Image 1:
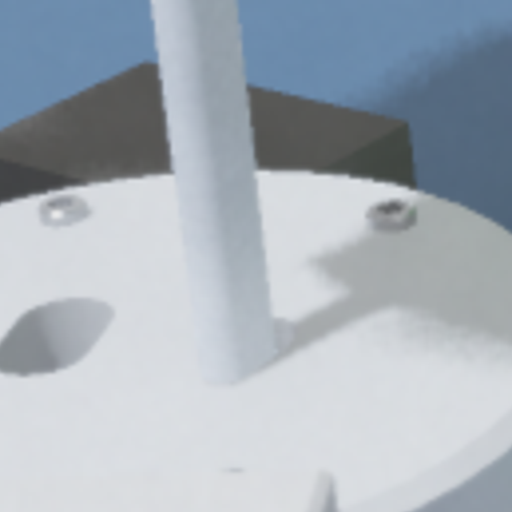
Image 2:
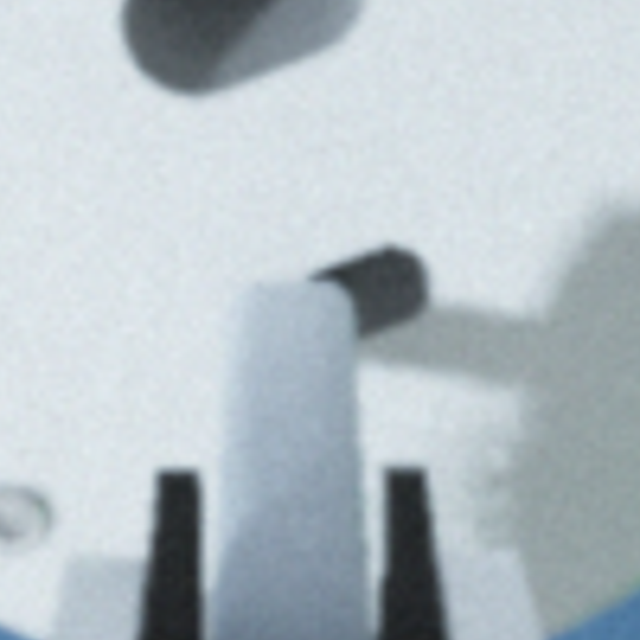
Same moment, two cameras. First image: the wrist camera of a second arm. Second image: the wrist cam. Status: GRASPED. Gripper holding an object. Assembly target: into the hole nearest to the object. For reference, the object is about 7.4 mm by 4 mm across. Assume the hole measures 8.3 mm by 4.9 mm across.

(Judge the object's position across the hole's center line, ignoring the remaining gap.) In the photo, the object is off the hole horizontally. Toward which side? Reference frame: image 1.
The left side
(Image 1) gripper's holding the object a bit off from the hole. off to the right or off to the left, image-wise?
to the left
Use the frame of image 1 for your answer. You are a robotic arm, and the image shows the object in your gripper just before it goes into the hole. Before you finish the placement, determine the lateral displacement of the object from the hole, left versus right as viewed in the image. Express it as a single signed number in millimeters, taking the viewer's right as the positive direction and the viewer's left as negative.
-2.1 mm
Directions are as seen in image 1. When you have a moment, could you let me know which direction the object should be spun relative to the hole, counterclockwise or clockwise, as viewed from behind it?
Counterclockwise
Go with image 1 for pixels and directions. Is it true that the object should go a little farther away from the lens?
Yes
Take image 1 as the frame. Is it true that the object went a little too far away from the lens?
No
